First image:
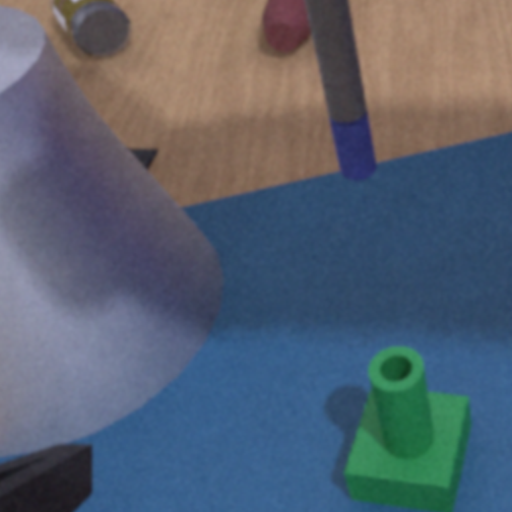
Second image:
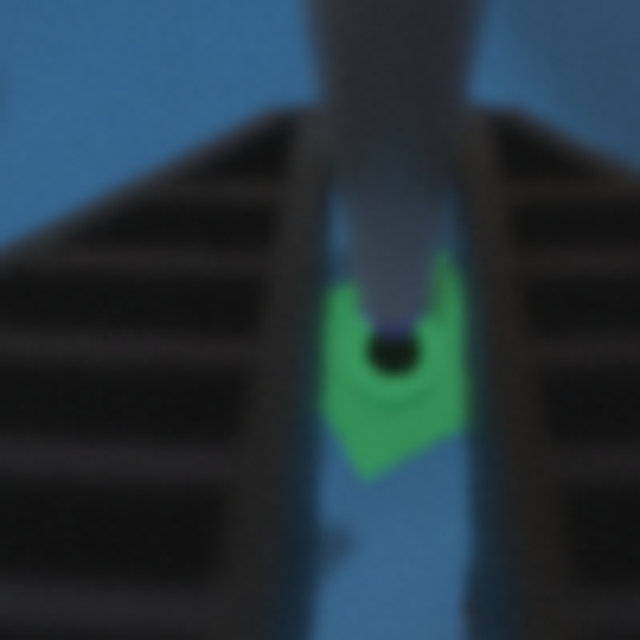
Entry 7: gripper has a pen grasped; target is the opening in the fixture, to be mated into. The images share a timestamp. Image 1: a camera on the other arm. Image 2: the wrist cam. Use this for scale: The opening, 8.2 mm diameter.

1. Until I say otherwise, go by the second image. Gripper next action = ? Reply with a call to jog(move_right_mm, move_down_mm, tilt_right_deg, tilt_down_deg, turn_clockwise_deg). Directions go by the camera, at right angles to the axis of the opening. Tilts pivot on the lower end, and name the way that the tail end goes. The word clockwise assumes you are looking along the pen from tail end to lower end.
jog(0.0, 0.0, 0, 0, 0)
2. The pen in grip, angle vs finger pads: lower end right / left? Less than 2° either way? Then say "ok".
ok
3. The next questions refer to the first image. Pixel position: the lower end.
(359,172)
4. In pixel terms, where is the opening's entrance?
(396,368)
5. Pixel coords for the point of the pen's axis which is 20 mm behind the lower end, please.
(343,88)
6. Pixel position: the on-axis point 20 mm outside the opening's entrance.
(386,316)
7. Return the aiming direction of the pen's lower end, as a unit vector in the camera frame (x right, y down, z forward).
[0.05, 0.73, 0.68]
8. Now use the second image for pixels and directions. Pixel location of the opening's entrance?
(393,350)
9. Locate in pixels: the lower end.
(394,302)
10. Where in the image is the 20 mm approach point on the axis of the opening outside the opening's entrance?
(393,338)
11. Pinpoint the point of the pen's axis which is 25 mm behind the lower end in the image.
(394,272)
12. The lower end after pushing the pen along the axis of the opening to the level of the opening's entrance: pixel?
(394,350)
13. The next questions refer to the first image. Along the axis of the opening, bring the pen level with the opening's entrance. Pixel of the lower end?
(396,368)
